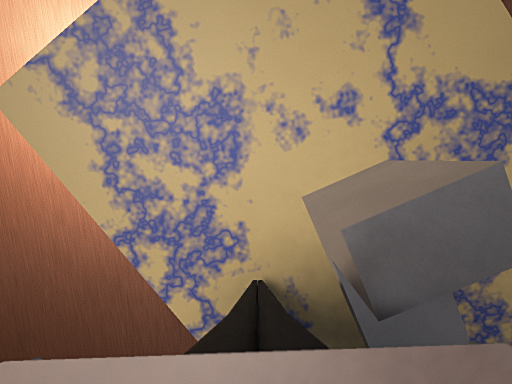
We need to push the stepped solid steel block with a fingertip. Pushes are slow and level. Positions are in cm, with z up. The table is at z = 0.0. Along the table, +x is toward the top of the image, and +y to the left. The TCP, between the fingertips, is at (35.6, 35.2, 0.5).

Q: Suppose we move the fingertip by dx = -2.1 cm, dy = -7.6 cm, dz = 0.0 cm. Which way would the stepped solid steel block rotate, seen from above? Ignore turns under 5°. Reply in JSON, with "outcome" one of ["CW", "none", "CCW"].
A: {"outcome": "CCW"}
